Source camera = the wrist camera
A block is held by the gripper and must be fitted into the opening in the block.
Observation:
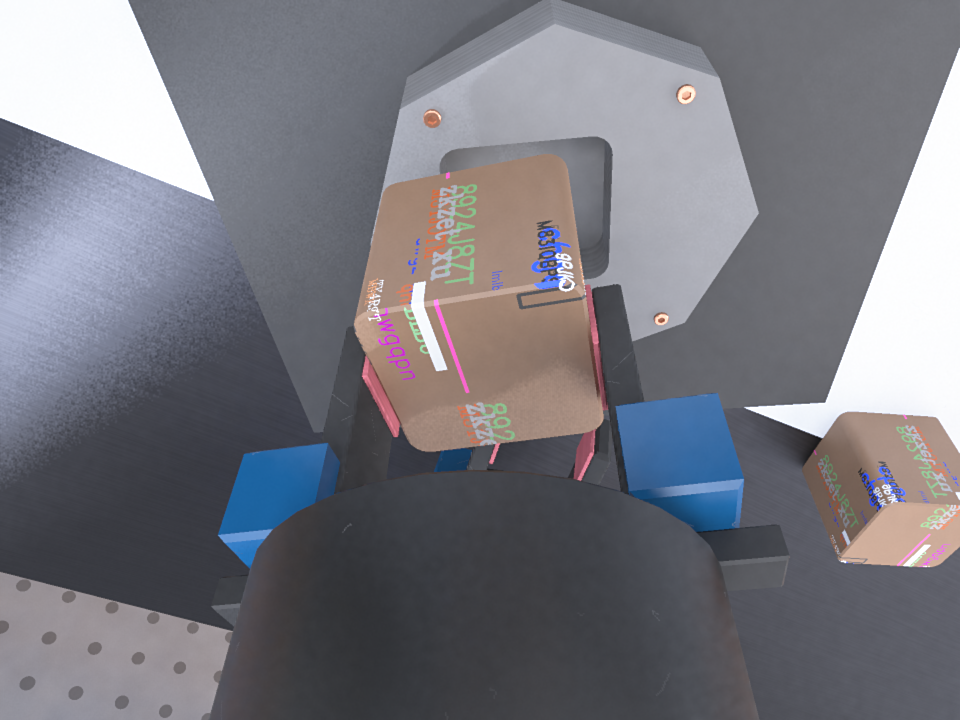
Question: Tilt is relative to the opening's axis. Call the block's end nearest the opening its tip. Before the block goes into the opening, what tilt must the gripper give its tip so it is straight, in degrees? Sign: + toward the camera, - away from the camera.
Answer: -2°
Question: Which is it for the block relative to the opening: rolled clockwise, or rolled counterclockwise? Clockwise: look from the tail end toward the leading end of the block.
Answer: Counterclockwise
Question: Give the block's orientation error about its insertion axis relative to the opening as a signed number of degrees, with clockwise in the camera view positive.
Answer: -7°
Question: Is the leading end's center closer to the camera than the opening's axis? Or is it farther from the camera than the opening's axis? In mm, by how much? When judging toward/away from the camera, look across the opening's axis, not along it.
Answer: Closer, 7.3 mm
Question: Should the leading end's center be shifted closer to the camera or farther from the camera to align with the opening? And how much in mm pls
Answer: Farther, 7.3 mm
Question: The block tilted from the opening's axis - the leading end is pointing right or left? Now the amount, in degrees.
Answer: 0°
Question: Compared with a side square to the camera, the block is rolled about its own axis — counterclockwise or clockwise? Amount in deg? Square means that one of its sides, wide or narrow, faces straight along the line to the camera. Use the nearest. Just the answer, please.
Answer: Counterclockwise, 13°
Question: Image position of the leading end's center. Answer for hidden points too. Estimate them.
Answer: (488, 244)
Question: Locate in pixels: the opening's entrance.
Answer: (528, 218)
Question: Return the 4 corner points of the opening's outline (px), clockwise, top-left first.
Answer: (436, 150), (613, 134), (608, 277), (458, 288)
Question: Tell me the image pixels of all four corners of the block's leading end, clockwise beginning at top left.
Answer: (380, 187), (561, 151), (583, 295), (430, 319)
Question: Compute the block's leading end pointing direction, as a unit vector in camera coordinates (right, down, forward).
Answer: [0.02, -0.72, 0.70]
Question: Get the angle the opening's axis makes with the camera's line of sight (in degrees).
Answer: 32°
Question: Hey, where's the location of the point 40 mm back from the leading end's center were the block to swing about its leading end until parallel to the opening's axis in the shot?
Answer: (488, 349)
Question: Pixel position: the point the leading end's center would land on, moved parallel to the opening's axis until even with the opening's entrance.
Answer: (489, 198)
